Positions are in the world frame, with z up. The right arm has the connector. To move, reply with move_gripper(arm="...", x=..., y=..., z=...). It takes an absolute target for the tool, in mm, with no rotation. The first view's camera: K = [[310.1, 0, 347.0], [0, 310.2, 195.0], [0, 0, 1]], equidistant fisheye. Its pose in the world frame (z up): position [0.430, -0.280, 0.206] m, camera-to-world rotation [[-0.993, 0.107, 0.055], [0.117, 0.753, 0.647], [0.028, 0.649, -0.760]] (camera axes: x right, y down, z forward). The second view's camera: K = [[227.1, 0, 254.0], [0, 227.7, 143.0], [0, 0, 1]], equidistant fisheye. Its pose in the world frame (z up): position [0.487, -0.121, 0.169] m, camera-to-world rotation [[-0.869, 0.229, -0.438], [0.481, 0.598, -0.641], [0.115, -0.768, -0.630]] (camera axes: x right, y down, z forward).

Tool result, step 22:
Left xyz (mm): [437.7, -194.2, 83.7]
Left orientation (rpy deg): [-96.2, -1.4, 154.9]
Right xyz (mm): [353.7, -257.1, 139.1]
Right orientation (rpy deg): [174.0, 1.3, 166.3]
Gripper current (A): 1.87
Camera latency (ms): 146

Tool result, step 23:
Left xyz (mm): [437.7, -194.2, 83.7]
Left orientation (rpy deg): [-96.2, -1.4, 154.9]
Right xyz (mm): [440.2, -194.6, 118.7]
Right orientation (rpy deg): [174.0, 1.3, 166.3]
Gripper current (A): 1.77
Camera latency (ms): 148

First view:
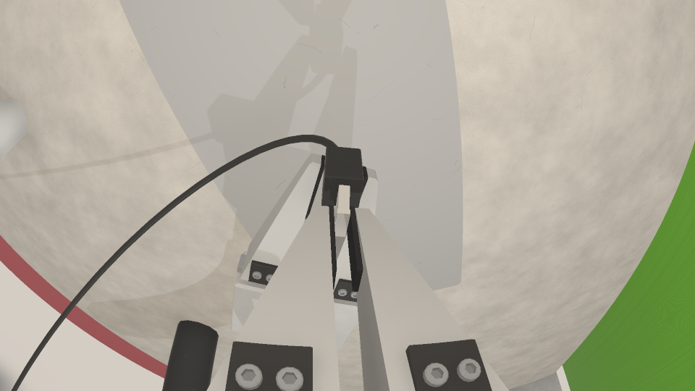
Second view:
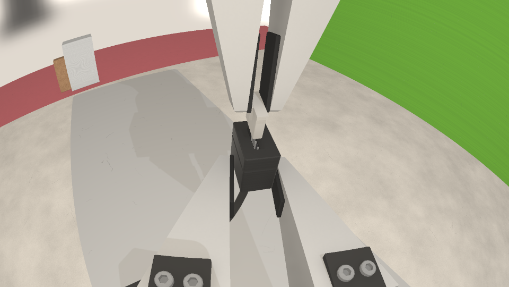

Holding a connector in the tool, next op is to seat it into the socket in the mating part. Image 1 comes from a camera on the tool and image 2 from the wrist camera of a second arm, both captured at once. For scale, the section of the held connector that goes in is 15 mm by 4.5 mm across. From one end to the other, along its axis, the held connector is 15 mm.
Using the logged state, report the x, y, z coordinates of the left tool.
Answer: [437.7, -194.2, 83.7]

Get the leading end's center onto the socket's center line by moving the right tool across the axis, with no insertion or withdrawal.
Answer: move_gripper(arm="right", x=441.5, y=-189.6, z=118.5)

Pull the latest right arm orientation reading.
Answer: [174.0, 1.3, 166.3]

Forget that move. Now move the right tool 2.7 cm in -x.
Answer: move_gripper(arm="right", x=413.2, y=-194.6, z=118.7)
